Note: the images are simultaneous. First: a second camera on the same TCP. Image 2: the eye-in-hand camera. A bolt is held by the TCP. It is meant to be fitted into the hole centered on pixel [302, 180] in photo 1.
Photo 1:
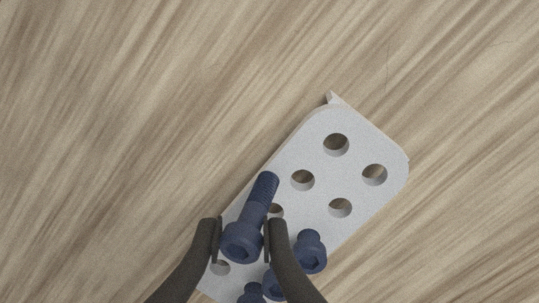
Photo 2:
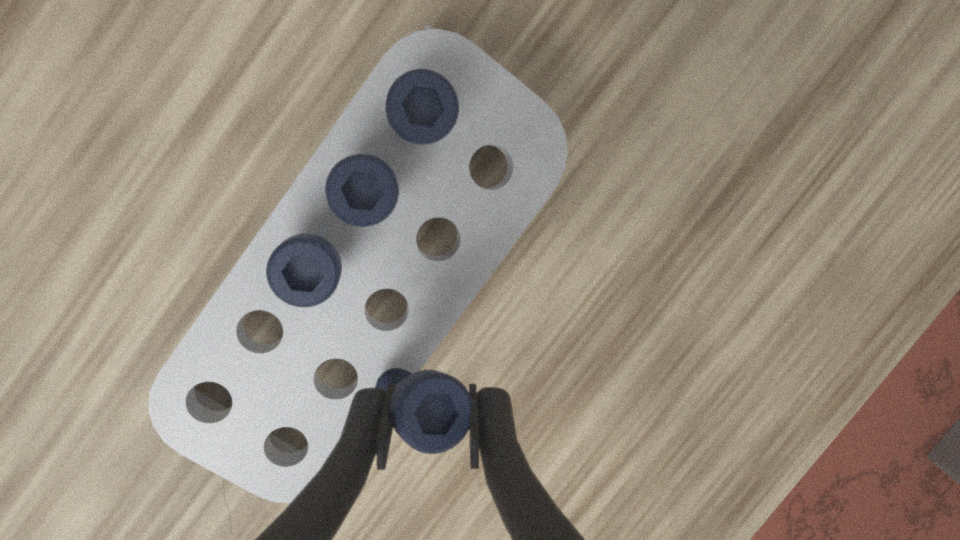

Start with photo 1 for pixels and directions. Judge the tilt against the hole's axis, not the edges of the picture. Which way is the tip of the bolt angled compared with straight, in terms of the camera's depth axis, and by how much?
Toward the camera, 14.2°

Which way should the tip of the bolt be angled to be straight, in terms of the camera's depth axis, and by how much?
Away from the camera, 14.2°

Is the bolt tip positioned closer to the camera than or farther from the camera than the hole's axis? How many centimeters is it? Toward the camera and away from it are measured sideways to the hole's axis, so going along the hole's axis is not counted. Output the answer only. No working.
0.1 cm closer

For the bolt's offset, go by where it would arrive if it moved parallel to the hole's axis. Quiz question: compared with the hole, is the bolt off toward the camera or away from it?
Toward it

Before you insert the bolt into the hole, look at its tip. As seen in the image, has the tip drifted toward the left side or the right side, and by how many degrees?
The right side, 10.4 degrees

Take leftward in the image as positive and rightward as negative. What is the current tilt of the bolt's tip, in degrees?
-10.4°

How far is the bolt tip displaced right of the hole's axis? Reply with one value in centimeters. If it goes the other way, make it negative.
-1.5

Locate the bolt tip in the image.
(268, 178)

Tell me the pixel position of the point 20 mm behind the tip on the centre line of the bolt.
(254, 211)

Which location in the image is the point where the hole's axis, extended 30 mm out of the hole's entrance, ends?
(302, 219)

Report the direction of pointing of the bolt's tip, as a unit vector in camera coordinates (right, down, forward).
[0.27, -0.58, 0.76]

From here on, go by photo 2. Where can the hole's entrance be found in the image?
(335, 379)

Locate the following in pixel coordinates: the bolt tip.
(394, 387)

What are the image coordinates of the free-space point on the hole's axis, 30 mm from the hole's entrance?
(324, 432)

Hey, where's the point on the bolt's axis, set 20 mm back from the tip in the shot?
(413, 398)

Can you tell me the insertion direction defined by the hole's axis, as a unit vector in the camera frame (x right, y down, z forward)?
[-0.15, -0.20, 0.97]

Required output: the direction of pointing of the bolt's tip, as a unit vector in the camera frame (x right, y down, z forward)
[-0.34, 0.04, 0.94]

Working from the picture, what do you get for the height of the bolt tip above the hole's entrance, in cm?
0.3

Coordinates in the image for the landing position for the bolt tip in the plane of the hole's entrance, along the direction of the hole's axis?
(394, 382)

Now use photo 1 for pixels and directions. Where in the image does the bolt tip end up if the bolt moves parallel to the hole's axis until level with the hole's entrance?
(269, 175)
